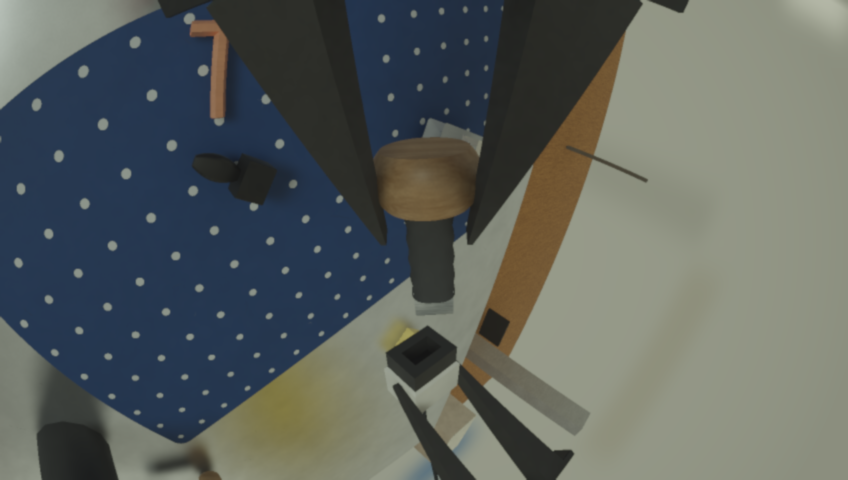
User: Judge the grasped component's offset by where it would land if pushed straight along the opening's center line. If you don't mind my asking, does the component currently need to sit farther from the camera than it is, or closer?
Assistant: closer
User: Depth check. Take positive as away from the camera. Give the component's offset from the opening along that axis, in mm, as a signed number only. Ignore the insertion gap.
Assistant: +6.5
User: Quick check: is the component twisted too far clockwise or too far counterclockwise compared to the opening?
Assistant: clockwise
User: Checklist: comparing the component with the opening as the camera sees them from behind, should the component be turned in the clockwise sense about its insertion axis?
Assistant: No
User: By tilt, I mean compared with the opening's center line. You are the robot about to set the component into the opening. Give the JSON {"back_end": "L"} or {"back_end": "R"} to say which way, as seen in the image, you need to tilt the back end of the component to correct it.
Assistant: {"back_end": "R"}
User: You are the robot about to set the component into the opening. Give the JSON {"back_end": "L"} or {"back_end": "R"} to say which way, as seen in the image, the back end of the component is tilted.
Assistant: {"back_end": "L"}
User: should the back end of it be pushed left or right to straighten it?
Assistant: right
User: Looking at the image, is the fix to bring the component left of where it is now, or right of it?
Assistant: The fix is to bring it left.
